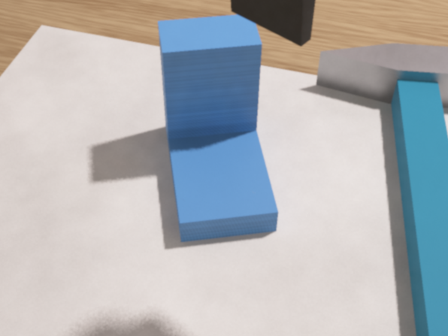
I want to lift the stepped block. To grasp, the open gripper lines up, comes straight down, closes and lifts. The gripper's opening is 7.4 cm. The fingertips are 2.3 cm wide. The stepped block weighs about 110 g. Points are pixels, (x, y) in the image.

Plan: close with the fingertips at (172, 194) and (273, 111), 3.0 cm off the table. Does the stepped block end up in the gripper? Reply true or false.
false
